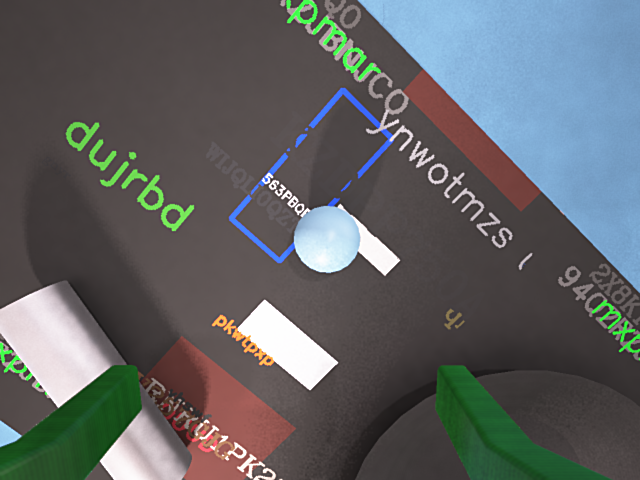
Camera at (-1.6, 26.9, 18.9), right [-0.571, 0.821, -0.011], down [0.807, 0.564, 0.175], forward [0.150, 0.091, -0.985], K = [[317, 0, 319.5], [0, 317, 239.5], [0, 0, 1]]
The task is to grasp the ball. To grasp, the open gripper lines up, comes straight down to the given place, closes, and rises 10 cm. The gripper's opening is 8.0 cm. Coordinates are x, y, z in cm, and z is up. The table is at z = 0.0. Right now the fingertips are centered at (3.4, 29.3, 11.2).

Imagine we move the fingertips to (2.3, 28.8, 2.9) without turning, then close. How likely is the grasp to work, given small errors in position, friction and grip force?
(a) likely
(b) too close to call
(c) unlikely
c

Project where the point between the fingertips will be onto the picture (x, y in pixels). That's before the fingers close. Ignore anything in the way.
(309, 265)

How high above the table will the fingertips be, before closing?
2.9 cm
